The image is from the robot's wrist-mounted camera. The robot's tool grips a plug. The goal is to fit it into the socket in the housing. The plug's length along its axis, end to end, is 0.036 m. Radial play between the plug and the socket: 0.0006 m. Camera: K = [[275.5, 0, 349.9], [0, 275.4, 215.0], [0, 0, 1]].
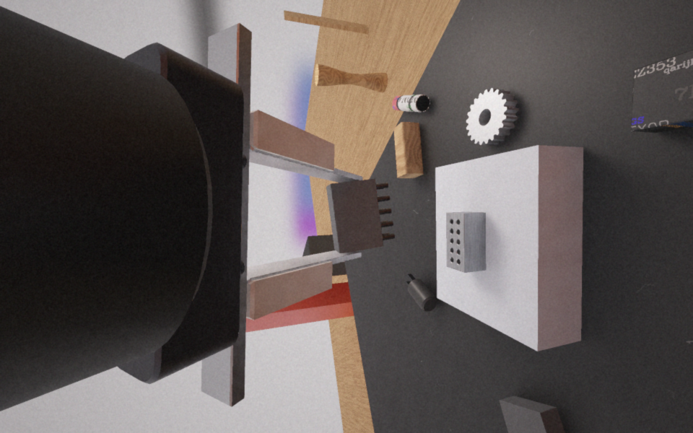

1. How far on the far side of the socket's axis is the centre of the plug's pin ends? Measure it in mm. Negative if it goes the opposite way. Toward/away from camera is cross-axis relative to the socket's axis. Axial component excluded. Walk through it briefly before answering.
Leading end at (388, 210), socket at (454, 241)
Gap along the axis ≈ 71.6 mm
Pushed straight in, it lands at (479, 207)
Its miss has a component of 27.7 px towards the camera
Scale that way ≈ 0.91 px/mm
Offset = 27.7 / 0.91 = 30.4 mm
Answer: -30.4
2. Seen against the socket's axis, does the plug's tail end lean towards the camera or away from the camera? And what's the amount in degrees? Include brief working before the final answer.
If it were straight, the plug would be seen about 65° from end-on
It's seen about 69° from end-on
Its tail end leans 69 - 65 = 4° away from the camera, so its leading end points towards the camera
Answer: 4° away
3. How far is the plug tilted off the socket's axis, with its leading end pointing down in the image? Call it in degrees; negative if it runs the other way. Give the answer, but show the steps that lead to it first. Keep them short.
Leading end at (388, 210)
30 mm back along its center line: (342, 217)
If it were straight, that would be at (343, 212)
The difference has a component of 4.5 px down in the image
At about 1.64 px/mm, that's 4.5 / 1.64 = 2.7 mm
Its tail end leans asin(2.7 / 30) = 5° that way, so its leading end points up in the image
Answer: -5
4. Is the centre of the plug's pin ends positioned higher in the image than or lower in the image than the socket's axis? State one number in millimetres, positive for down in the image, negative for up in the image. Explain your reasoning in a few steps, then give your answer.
Leading end at (388, 210), socket at (454, 241)
Gap along the axis ≈ 71.6 mm
Pushed straight in, it lands at (479, 207)
Its miss has a component of 32.3 px up in the image
Scale that way ≈ 1.31 px/mm
Offset = 32.3 / 1.31 = 24.7 mm
Answer: -24.7
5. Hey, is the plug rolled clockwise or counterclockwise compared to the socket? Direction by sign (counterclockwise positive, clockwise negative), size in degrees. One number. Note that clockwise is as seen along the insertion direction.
2
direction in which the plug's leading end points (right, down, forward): [0.96, -0.14, 0.23]
